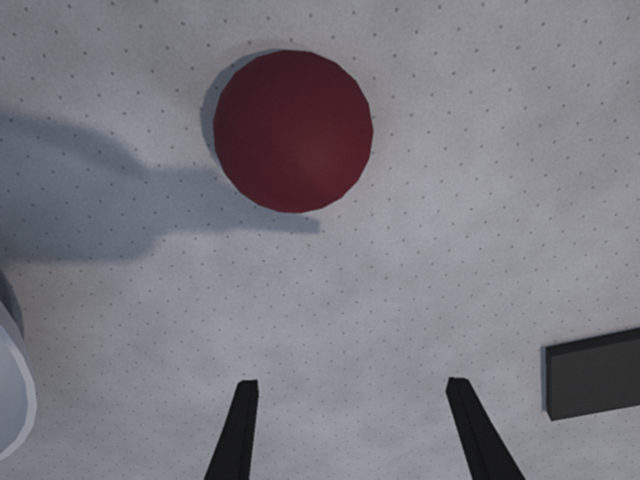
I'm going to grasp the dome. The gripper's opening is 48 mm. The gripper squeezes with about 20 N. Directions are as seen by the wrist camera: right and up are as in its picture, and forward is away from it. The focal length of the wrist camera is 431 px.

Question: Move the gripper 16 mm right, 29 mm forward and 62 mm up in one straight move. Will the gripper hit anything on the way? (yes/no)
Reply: yes

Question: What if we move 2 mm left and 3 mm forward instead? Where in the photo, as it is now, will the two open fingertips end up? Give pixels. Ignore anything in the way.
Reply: [254, 381] and [436, 379]

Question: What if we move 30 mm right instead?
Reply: [377, 386] and [564, 383]

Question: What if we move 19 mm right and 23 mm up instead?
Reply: [332, 293] and [520, 291]

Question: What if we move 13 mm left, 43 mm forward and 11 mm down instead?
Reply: [238, 376] and [373, 374]

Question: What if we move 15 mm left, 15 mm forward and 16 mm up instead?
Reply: [214, 311] and [379, 309]

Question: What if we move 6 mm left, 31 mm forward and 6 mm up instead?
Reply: [254, 334] and [400, 332]

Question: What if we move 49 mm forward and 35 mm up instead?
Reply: [277, 244] and [407, 243]

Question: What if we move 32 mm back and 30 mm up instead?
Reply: [233, 276] and [497, 274]
